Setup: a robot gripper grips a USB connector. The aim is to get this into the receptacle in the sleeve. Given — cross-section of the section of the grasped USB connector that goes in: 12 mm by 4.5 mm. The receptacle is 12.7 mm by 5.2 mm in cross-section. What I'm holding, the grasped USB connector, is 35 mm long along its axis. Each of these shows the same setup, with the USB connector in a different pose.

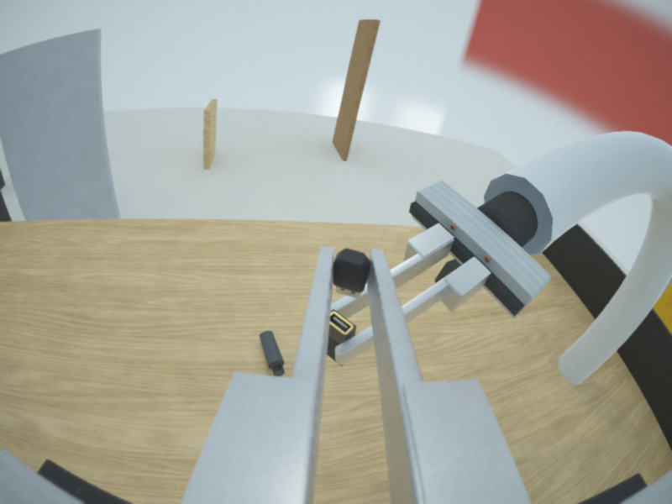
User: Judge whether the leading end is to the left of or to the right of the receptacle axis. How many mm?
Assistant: 3 mm right
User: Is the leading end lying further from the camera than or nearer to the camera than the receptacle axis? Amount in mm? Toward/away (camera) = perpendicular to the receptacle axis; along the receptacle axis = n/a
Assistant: 4 mm further
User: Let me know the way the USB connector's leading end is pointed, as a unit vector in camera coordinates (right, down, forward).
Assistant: [-0.01, 0.50, 0.86]

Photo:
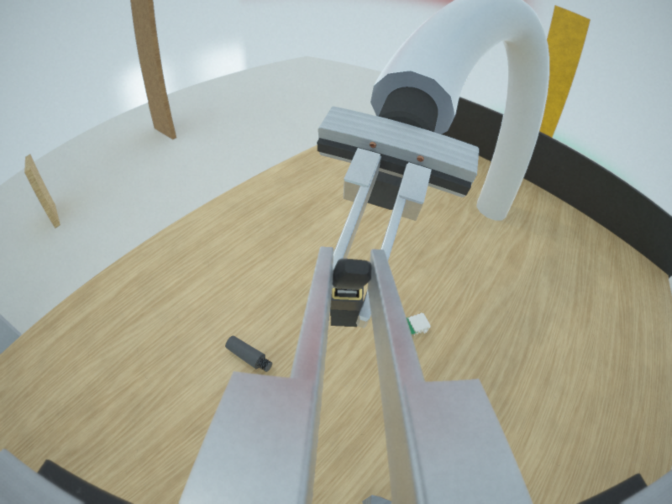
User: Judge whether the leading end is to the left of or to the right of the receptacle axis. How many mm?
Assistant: 2 mm left
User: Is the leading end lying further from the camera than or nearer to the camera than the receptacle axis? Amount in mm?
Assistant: 1 mm further
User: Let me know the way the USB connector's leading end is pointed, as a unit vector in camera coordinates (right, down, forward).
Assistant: [-0.12, 0.30, 0.95]

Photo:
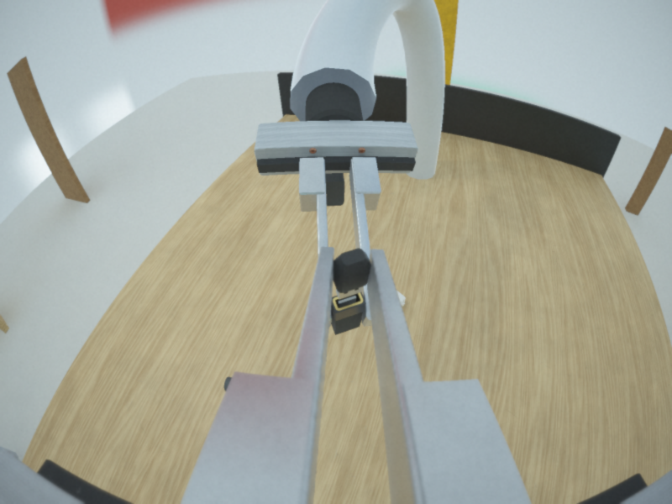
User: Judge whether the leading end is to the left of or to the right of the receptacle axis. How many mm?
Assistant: 0 mm
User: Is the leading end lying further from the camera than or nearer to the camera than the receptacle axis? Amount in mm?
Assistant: 0 mm
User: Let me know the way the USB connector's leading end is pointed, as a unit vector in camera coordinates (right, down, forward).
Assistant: [-0.01, 0.50, 0.86]

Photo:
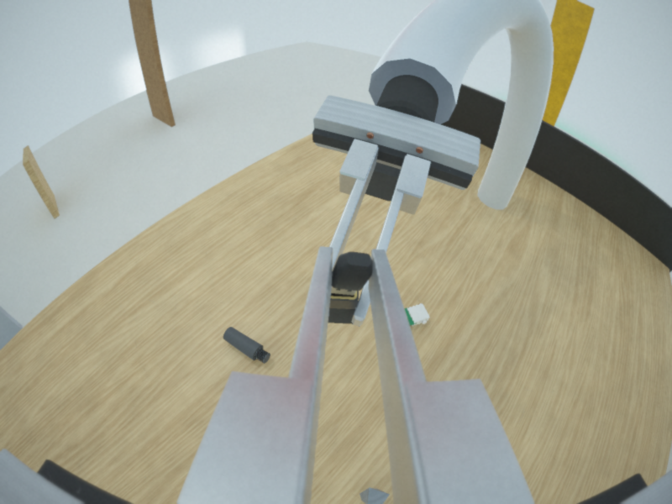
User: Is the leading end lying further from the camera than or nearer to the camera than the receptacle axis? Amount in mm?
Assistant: 0 mm
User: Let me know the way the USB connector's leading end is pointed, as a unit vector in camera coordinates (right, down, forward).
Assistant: [-0.17, 0.45, 0.88]

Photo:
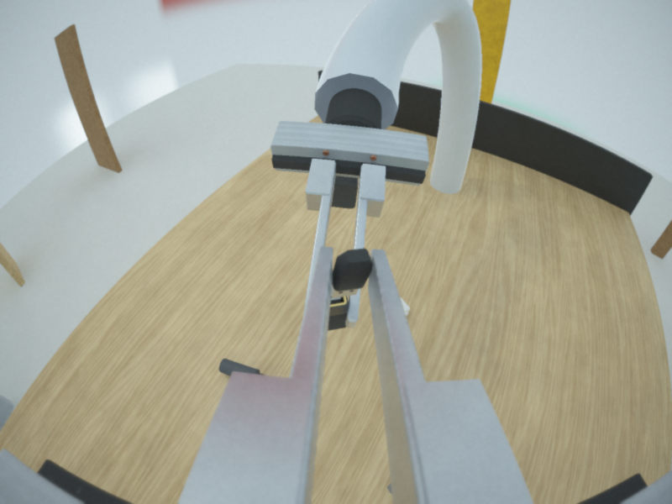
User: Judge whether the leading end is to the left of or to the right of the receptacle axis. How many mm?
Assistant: 5 mm right
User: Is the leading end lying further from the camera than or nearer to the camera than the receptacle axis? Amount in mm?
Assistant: 3 mm nearer
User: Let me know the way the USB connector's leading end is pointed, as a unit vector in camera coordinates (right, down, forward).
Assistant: [-0.14, 0.52, 0.84]

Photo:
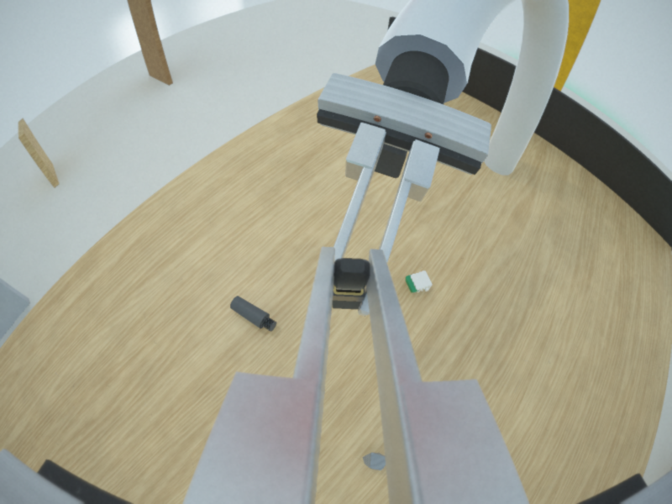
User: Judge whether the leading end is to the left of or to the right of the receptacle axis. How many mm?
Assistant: 0 mm
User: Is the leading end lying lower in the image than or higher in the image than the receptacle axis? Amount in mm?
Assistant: 0 mm
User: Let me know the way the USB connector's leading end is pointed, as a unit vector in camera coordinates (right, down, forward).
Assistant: [0.00, 0.33, 0.95]

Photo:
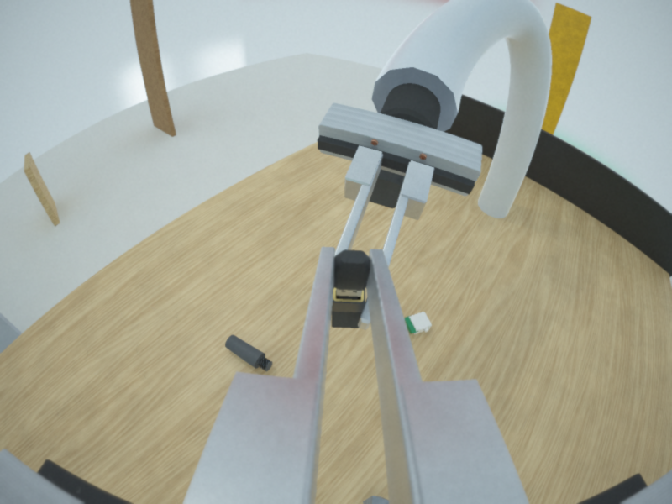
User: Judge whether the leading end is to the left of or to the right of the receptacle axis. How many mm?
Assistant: 0 mm
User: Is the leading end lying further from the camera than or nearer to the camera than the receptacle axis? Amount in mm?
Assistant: 0 mm
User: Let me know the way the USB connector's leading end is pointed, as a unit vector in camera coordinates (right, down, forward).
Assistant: [-0.01, 0.50, 0.86]

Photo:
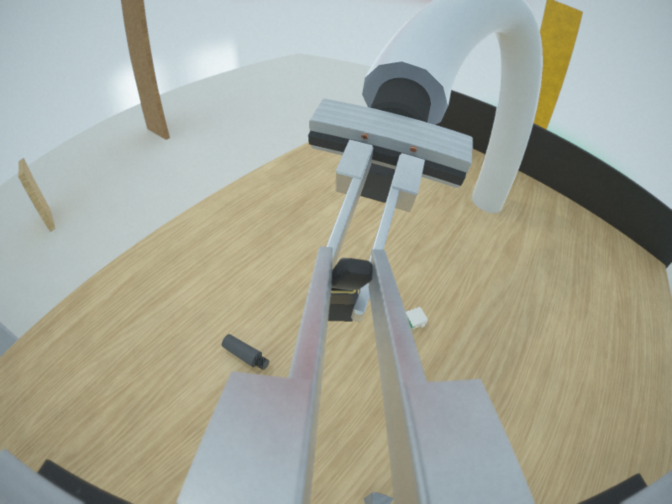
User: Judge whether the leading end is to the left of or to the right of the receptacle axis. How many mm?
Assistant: 0 mm
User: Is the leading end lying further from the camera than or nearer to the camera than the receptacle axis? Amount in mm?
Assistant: 0 mm
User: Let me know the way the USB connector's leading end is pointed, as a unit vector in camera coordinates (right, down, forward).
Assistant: [-0.19, 0.30, 0.94]
